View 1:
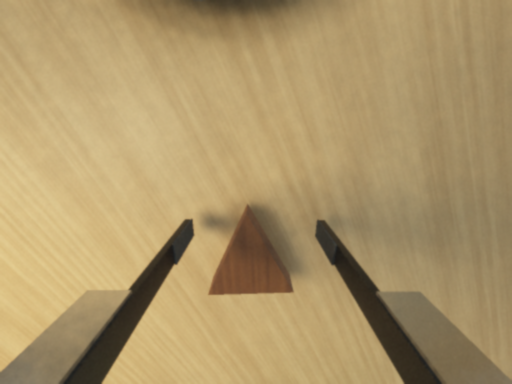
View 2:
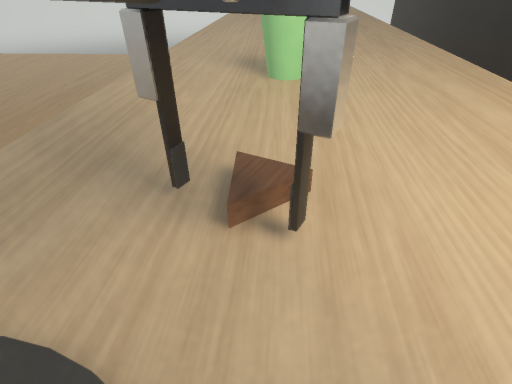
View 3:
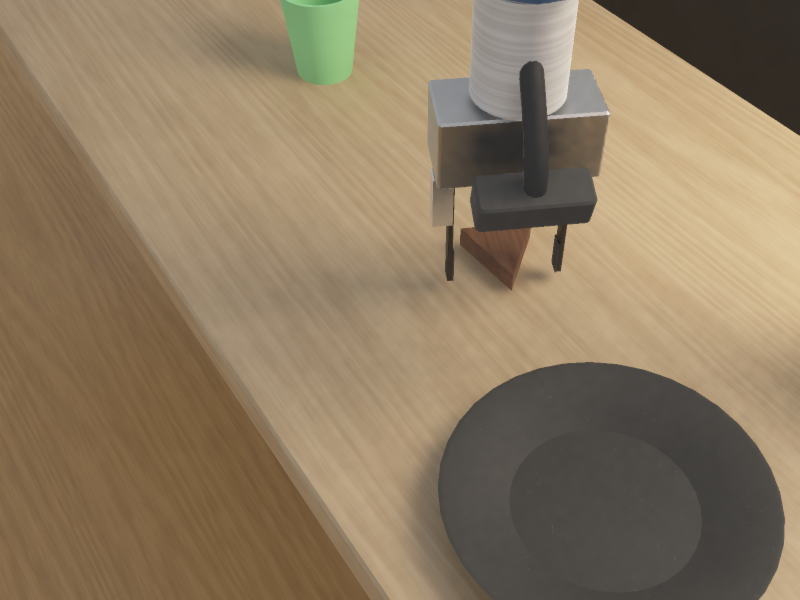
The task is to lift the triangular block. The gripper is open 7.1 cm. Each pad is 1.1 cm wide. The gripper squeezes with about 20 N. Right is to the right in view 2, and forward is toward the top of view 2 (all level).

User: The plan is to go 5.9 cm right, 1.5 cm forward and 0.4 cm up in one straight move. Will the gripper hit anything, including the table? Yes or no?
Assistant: Yes
